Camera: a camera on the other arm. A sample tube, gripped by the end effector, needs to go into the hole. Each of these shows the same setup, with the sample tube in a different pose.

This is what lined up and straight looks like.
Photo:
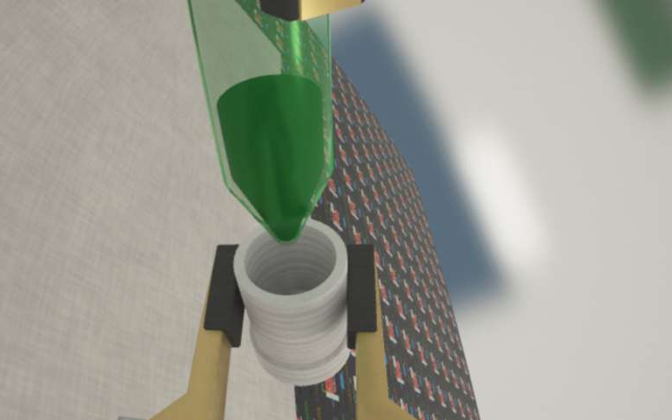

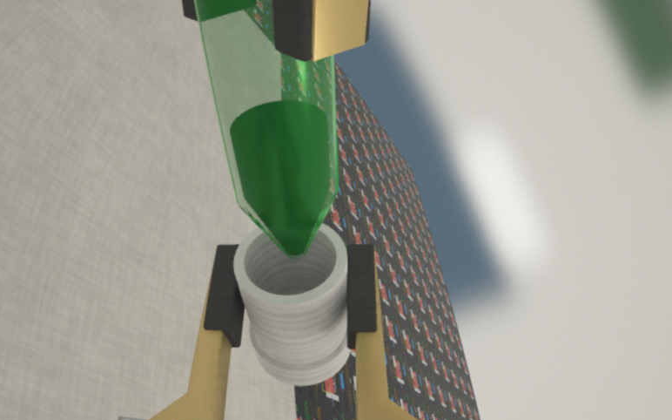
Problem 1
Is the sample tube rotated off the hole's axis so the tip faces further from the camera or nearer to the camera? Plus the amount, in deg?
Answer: nearer, 1°
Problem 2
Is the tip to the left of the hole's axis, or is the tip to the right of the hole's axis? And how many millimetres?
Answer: right, 1.8 mm
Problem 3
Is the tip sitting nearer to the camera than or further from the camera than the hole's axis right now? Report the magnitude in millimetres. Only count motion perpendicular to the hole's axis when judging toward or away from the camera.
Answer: further, 1.7 mm
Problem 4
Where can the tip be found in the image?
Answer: x=296, y=250
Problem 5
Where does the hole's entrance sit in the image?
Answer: x=289, y=257
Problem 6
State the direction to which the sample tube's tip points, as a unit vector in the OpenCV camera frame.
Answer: [0.02, 0.66, 0.75]
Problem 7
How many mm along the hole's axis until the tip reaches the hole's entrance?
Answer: 0.2 mm

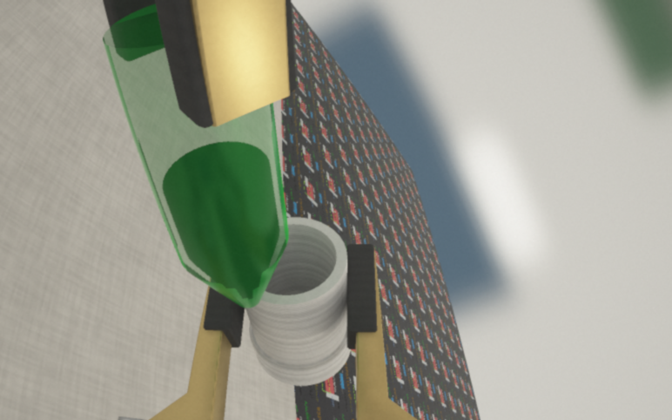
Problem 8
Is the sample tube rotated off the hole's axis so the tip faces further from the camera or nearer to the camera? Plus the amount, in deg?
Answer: 0°
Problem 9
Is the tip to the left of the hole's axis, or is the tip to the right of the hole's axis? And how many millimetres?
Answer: left, 11.7 mm
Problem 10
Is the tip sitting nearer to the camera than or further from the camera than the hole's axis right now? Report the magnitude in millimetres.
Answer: nearer, 9.9 mm
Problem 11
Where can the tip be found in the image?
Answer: x=249, y=298
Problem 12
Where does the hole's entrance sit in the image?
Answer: x=289, y=257
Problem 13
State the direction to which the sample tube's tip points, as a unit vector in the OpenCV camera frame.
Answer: [0.00, 0.65, 0.76]
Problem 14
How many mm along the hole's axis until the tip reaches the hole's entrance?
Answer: 0.1 mm

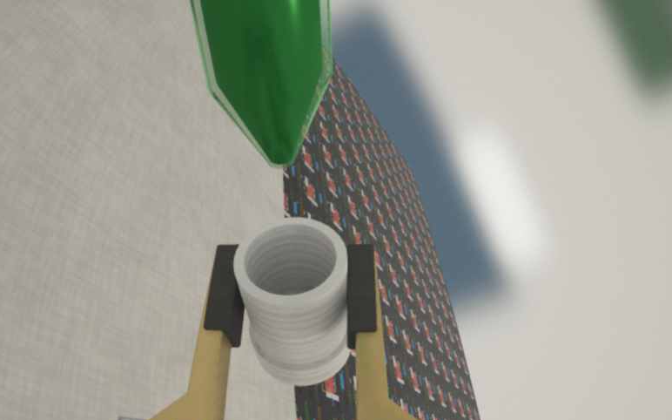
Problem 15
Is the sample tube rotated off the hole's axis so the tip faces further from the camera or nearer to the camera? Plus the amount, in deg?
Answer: further, 2°
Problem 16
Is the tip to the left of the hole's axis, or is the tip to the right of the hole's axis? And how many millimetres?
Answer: right, 0.9 mm
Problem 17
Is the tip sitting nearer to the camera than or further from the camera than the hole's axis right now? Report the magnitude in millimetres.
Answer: further, 2.7 mm
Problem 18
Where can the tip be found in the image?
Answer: x=281, y=160
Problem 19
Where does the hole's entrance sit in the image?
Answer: x=289, y=257
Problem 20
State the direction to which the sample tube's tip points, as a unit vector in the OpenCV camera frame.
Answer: [0.01, 0.61, 0.79]
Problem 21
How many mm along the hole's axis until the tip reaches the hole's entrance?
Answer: 27.9 mm

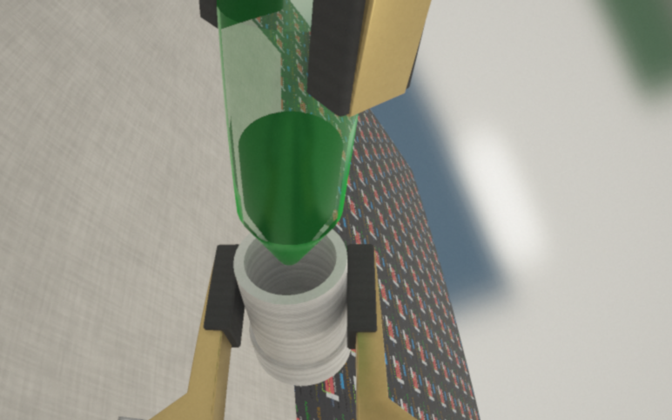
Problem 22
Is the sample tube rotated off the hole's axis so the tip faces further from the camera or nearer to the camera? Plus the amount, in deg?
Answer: further, 8°
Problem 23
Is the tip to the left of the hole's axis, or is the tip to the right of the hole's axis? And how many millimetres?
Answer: left, 0.1 mm
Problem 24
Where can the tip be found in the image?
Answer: x=289, y=255
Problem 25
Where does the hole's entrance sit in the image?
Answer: x=289, y=257
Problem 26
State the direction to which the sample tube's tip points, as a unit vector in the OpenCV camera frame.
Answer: [-0.11, 0.55, 0.83]
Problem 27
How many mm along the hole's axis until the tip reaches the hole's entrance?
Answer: 0.6 mm

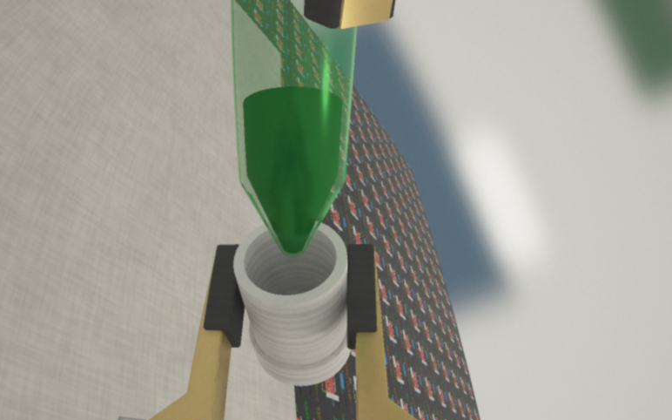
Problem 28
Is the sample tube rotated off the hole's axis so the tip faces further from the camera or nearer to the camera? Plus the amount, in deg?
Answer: nearer, 9°
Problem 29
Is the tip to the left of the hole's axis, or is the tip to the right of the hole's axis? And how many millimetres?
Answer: right, 1.0 mm
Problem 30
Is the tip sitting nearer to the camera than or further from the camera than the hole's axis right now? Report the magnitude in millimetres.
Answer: nearer, 1.8 mm
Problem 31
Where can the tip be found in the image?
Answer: x=293, y=249
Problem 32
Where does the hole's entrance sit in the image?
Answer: x=289, y=257
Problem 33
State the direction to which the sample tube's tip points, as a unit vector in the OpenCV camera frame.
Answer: [-0.06, 0.77, 0.64]
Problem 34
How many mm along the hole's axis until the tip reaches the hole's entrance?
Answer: 4.6 mm

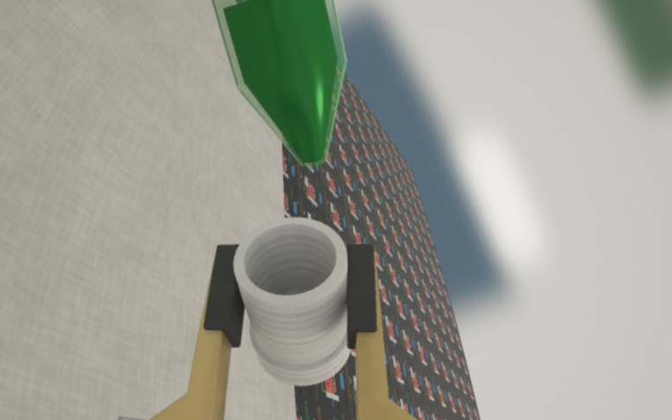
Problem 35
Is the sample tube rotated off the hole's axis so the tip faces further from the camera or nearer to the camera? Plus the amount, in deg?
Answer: nearer, 14°
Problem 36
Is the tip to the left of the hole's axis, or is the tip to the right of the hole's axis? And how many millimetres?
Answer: right, 7.8 mm
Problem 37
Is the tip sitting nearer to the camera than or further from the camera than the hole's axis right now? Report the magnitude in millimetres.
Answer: further, 5.5 mm
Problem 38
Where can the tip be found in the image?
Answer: x=313, y=161
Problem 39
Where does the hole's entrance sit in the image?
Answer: x=289, y=257
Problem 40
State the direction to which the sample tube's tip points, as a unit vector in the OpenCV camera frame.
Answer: [0.19, 0.78, 0.59]
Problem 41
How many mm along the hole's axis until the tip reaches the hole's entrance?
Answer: 24.8 mm

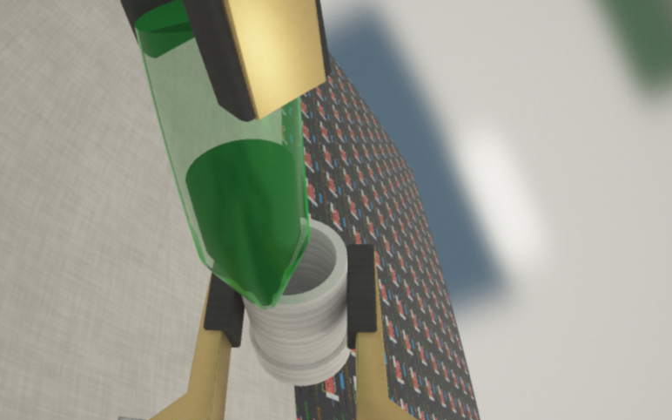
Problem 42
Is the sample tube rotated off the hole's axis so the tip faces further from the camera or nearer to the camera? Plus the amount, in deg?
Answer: nearer, 2°
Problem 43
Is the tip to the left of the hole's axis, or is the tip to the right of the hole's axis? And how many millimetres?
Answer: left, 7.5 mm
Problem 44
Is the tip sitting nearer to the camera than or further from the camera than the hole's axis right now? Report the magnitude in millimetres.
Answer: nearer, 11.7 mm
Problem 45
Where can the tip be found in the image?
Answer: x=266, y=299
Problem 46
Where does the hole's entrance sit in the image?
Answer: x=289, y=257
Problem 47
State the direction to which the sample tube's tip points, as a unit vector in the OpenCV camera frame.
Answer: [0.00, 0.68, 0.74]
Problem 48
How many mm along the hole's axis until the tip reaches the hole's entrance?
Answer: 0.3 mm
